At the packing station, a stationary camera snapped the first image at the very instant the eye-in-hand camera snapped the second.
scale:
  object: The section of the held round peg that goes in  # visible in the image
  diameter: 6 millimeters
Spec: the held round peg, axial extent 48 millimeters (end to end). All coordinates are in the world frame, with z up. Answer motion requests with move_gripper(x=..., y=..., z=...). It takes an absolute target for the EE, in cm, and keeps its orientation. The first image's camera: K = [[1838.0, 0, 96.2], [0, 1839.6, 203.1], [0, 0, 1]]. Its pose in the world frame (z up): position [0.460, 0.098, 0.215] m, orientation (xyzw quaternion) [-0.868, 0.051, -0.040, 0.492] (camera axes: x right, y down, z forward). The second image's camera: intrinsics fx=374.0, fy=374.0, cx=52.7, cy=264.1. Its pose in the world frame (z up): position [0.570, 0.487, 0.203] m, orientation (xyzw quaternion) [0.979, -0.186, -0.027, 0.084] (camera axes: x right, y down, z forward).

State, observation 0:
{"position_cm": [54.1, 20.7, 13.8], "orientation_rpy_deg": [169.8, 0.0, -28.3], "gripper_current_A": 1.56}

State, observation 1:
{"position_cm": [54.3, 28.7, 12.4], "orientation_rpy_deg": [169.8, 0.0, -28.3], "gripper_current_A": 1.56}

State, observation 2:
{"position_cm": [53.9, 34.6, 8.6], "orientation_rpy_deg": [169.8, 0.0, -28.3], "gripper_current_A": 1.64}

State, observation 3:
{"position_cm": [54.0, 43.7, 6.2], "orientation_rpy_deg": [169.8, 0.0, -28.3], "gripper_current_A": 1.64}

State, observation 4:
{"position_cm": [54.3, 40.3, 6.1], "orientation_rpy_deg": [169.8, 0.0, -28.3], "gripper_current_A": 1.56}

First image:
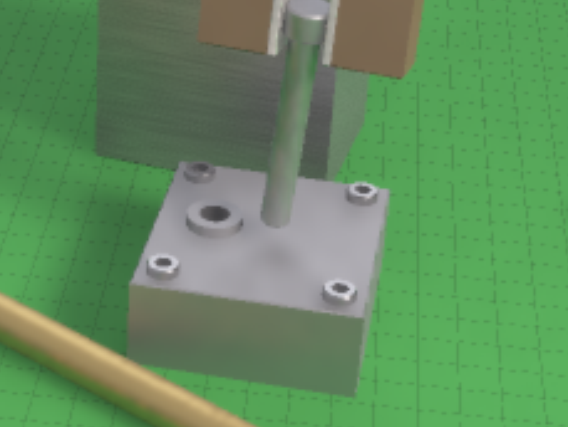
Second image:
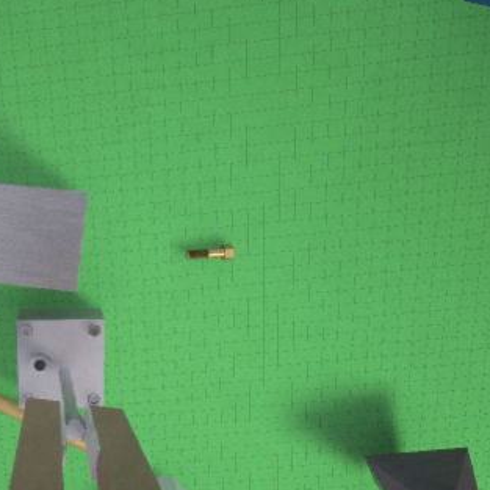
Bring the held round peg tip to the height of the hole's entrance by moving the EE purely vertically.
move_gripper(x=54.3, y=40.3, z=5.9)

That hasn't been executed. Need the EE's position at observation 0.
[54.1, 20.7, 13.8]
